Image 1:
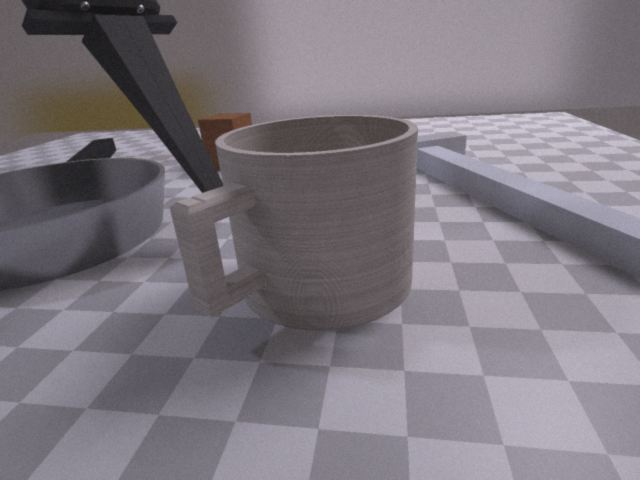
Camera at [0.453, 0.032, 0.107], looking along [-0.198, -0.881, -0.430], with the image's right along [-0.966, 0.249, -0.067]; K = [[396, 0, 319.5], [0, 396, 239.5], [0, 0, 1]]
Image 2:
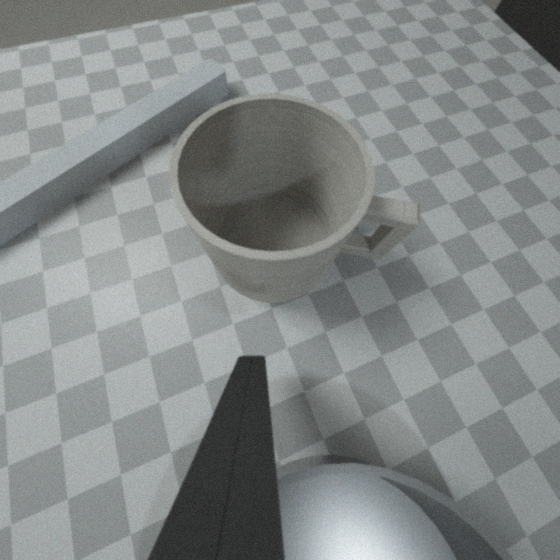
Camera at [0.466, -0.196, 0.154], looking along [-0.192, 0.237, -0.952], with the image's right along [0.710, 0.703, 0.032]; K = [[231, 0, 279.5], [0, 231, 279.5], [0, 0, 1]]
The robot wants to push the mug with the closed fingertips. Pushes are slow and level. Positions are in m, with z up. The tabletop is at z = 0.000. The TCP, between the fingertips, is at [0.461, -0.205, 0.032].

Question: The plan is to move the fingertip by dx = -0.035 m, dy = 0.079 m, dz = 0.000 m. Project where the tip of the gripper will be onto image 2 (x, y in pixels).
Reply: [307, 219]

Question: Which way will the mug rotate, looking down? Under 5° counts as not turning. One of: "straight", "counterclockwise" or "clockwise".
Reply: counterclockwise
